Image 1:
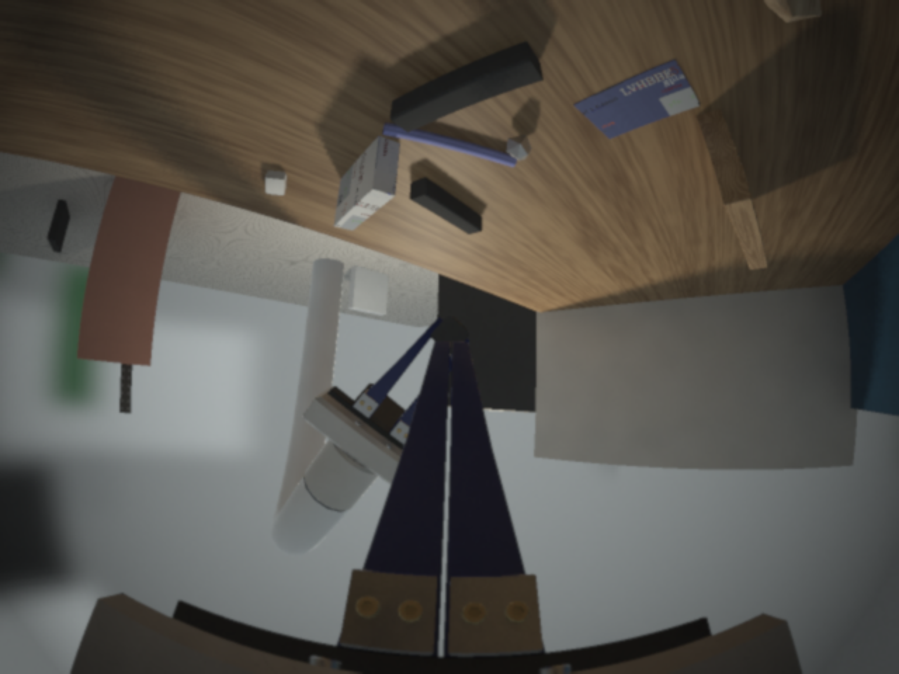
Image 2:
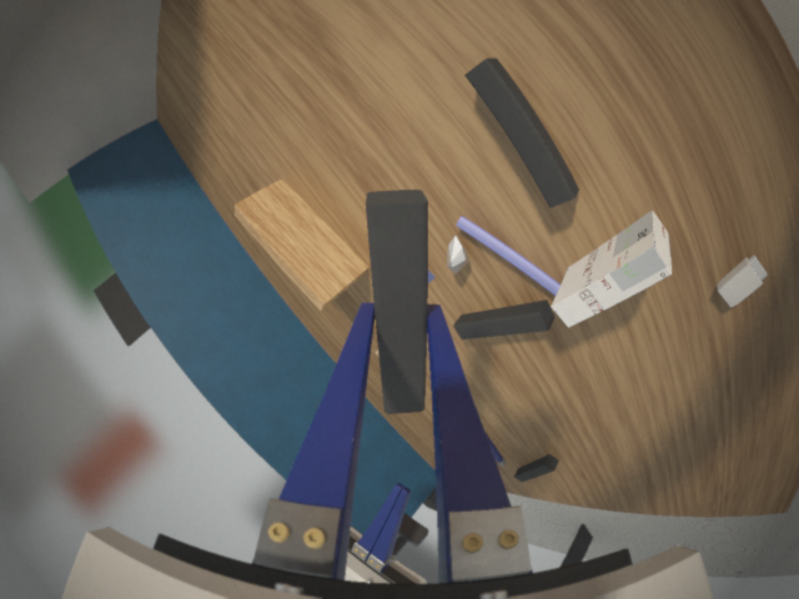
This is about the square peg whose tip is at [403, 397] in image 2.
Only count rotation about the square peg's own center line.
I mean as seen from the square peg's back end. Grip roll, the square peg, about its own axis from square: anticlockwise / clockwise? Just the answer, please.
Anticlockwise
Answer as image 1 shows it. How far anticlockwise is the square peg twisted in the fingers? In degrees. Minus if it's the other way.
-5
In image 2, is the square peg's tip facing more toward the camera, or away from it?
Away
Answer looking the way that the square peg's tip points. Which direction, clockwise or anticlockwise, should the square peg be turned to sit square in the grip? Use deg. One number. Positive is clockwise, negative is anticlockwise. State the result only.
5
